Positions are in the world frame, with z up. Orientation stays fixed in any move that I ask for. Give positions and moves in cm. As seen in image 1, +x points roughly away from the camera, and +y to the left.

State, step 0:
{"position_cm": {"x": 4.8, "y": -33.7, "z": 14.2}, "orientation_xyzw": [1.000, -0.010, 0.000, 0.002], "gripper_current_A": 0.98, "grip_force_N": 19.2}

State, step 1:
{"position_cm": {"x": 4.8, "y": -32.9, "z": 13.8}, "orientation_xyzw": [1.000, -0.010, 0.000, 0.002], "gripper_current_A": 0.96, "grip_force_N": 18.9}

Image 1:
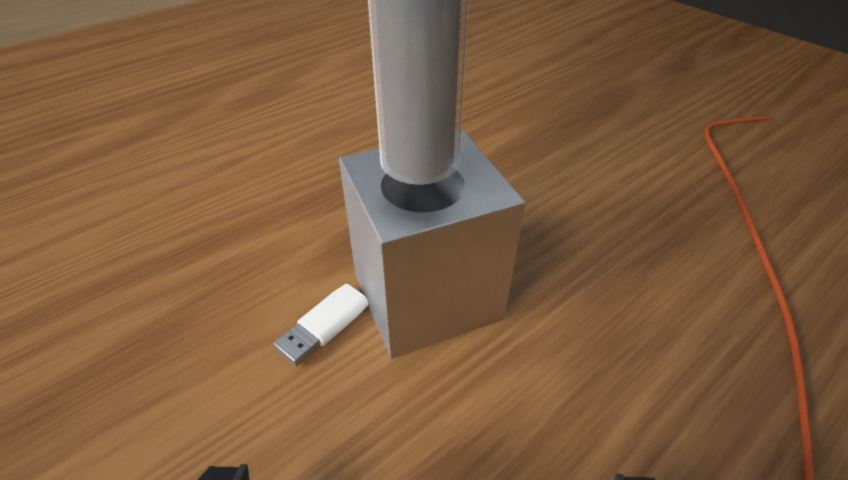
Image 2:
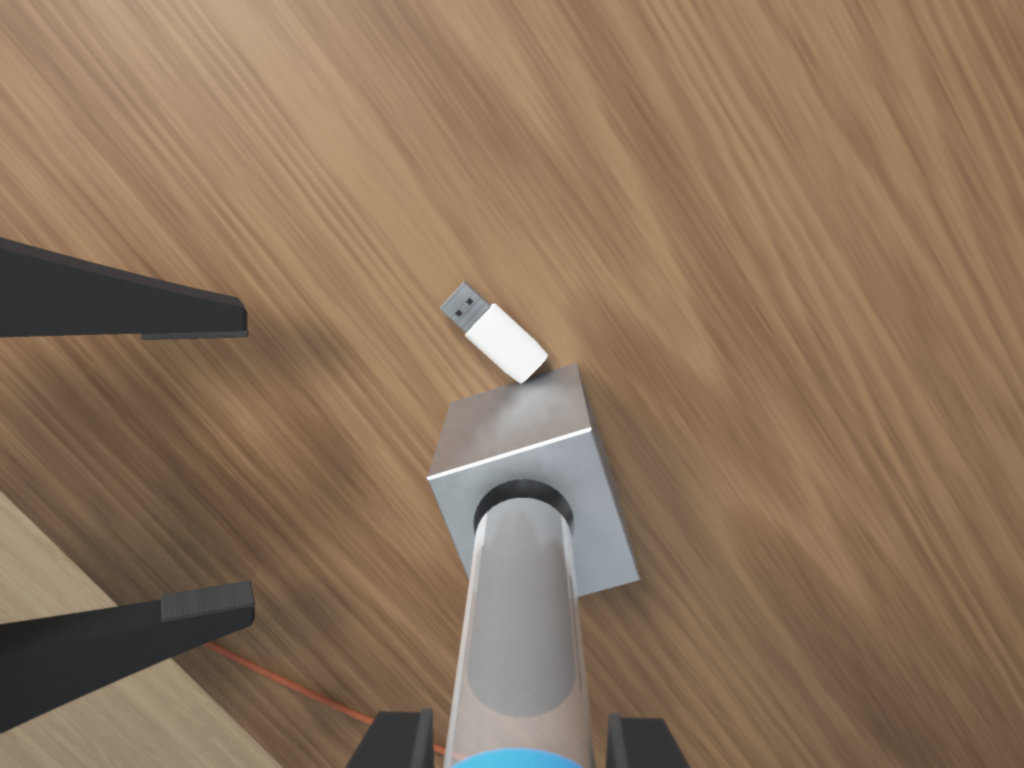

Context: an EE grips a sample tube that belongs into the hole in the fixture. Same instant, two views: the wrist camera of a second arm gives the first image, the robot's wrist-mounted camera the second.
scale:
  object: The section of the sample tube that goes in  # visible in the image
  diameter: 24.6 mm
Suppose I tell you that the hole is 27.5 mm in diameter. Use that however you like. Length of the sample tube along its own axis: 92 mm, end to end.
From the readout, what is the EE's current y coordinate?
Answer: -32.9
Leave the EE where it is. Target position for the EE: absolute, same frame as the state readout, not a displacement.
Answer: {"x": 4.8, "y": -32.9, "z": 13.8}
